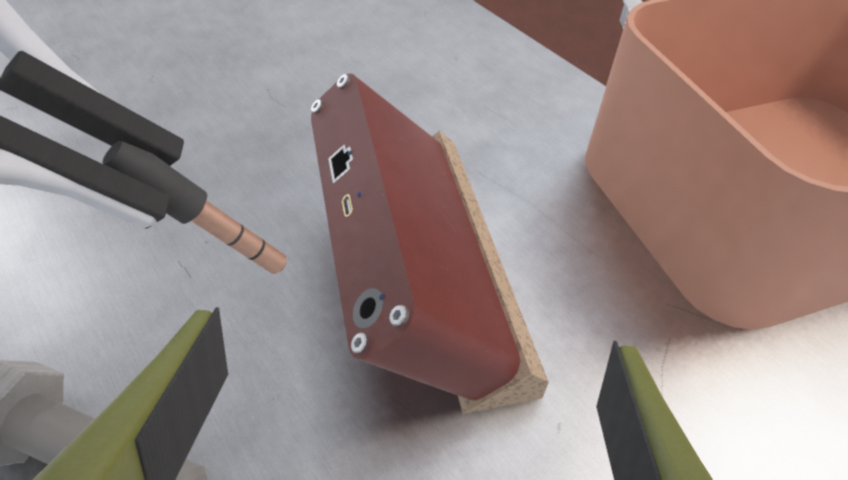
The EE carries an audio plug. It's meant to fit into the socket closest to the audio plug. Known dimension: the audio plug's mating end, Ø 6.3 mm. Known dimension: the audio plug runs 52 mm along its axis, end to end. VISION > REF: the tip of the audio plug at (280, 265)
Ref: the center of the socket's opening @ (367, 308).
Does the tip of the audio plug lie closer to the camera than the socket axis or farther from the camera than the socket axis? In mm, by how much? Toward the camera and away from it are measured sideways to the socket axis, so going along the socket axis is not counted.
farther, 5.8 mm
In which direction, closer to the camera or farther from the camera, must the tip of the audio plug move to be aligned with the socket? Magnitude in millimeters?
closer, 5.8 mm
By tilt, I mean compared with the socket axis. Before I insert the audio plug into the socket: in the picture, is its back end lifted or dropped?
Lifted
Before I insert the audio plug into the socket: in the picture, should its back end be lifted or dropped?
Dropped
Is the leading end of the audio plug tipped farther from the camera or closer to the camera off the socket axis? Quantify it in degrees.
farther, 2°
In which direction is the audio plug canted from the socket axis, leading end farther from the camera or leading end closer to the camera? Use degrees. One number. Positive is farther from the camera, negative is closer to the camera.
+2
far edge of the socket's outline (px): (361, 305)
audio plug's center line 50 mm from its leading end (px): (120, 158)
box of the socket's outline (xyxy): [359, 297, 376, 319]
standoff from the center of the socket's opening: 30.0 mm
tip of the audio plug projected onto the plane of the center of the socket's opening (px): (357, 300)
